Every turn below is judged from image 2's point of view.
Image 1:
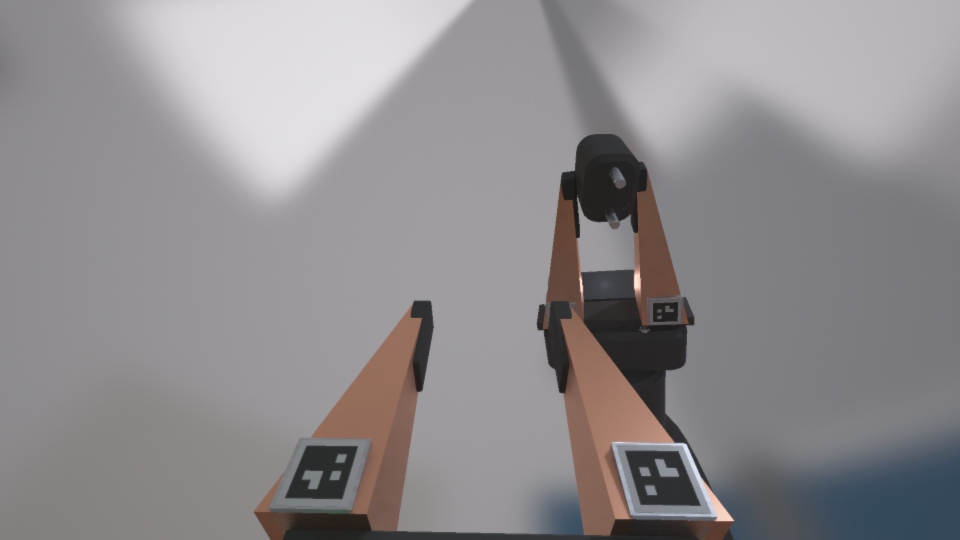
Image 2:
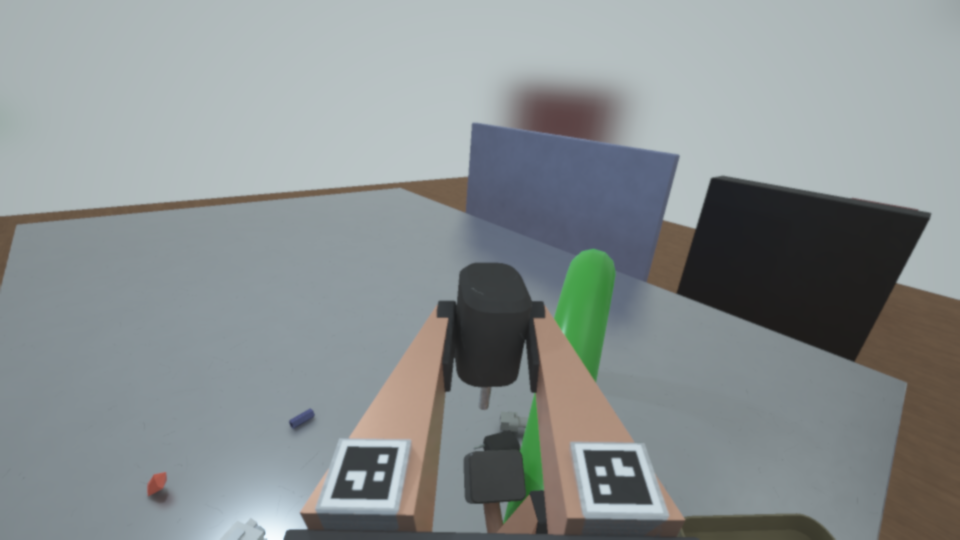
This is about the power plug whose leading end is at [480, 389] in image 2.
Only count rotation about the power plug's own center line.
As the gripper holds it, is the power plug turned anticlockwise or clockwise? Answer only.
anticlockwise
